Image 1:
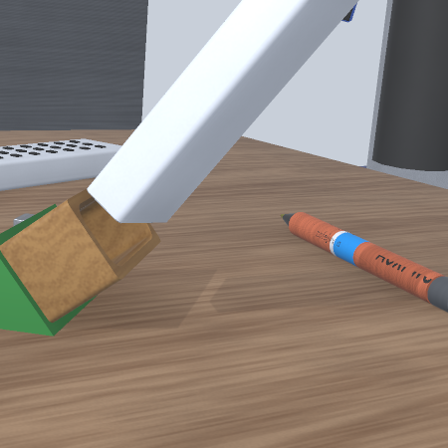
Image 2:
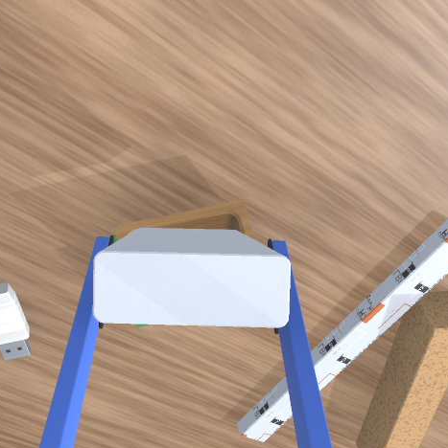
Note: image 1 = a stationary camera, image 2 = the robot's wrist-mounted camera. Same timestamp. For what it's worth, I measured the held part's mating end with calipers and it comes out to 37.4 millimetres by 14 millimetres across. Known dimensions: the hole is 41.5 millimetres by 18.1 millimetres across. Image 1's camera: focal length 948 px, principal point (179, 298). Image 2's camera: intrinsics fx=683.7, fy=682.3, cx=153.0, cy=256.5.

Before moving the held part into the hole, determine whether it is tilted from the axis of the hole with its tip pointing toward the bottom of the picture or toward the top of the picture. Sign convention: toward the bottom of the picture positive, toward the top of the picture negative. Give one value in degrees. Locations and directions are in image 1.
16
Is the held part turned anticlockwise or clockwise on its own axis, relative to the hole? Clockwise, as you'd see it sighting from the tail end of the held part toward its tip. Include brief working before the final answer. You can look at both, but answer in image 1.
Across its tip, its midline runs from (112, 190) to (144, 223)
Matched to the hole, that would run from (110, 190) to (146, 223)
So it's rolled about 14° clockwise
Answer: clockwise
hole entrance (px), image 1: (117, 222)
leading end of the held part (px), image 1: (128, 207)
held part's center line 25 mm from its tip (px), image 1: (184, 141)
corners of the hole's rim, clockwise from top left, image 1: (78, 209), (119, 184), (152, 233), (115, 265)
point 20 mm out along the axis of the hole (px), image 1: (173, 185)
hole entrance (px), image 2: (186, 245)
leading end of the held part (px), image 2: (187, 247)
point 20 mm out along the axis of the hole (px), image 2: (186, 233)
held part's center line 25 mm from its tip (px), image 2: (187, 253)
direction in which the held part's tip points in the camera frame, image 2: [0.04, -0.08, 1.00]
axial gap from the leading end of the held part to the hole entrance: 5.3 mm
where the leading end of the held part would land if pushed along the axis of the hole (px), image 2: (187, 250)
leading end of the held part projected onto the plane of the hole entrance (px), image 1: (114, 216)
